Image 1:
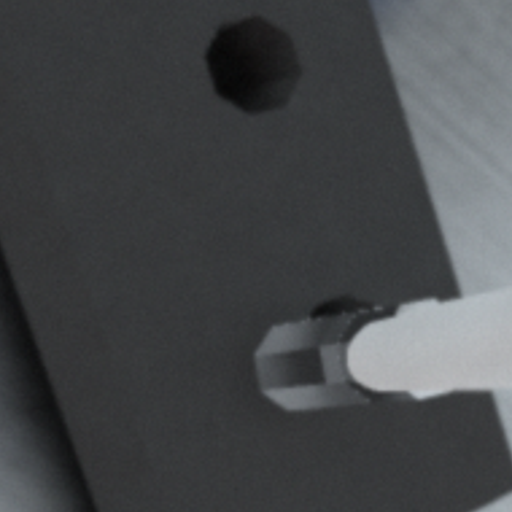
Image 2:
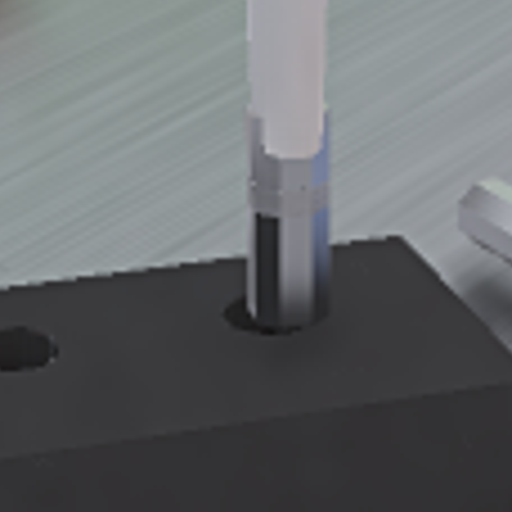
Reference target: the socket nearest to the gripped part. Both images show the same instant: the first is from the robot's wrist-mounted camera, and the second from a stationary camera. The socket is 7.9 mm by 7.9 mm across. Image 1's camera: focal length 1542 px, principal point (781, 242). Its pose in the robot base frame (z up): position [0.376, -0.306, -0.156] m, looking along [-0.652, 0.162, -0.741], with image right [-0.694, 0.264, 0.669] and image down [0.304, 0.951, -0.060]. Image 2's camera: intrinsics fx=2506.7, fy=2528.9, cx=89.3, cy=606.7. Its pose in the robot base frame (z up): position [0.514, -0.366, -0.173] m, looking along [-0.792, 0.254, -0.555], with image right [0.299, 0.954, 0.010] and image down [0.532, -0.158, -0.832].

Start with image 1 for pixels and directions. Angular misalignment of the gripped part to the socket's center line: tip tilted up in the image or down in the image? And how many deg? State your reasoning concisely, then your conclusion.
Tip at (294, 365)
20 mm back along its center line: (430, 348)
If it were straight, that would be at (414, 365)
The difference has a component of 17.1 px up in the image
At about 13.74 px/mm, that's 17.1 / 13.74 = 1.2 mm
Its rear end leans asin(1.2 / 20) = 3° that way, so its tip points down in the image
Answer: Down, 3°

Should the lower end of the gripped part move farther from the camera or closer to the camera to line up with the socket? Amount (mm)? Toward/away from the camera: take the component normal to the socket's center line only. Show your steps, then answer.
Image 1: tip at (294, 365), socket at (347, 343)
Image 2: tip at (289, 314), socket at (266, 313)
Let g be the gap along the axis, d the offset away from image 1's camera, and s the offset downward in image 1
s ≈ 1.8 mm
In image 1 it looks -4.2 mm out along the axis: 0.44 g + 0.9 d - 0.01 s = -4.2
In image 2 it looks 0.0 mm out along the axis: 0.89 g + 0.45 d + 0.02 s = 0.0
Solving: g = 3.1 mm, d = -6.1 mm
Answer: Farther, 6.1 mm

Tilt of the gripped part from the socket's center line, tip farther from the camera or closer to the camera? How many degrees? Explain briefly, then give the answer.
Tip at (294, 365)
20 mm back along its center line: (430, 348)
If it were straight, that would be at (414, 365)
The difference has a component of 17.4 px farther from the camera
At about 12.31 px/mm, that's 17.4 / 12.31 = 1.4 mm
Its rear end leans asin(1.4 / 20) = 4° that way, so its tip points closer to the camera
Answer: Closer, 4°

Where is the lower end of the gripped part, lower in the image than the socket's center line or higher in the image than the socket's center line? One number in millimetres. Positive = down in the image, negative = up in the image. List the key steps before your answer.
Tip at (294, 365), socket at (347, 343)
Gap along the axis ≈ 3.1 mm
Pushed straight in, it lands at (278, 365)
Its miss has a component of 21.3 px down in the image
Scale that way ≈ 11.78 px/mm
Offset = 21.3 / 11.78 = 1.8 mm
Answer: 1.8
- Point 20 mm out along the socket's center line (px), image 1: (467, 340)
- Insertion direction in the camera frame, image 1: [-0.67, 0.06, 0.74]
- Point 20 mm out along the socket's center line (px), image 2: (277, 111)
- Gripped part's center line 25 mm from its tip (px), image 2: (286, 44)
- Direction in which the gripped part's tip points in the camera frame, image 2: [0.05, 0.87, 0.49]
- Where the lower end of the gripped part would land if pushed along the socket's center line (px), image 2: (287, 344)

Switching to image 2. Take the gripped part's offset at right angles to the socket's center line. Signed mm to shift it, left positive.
2.1 mm

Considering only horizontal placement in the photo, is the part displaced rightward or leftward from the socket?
It's displaced rightward.
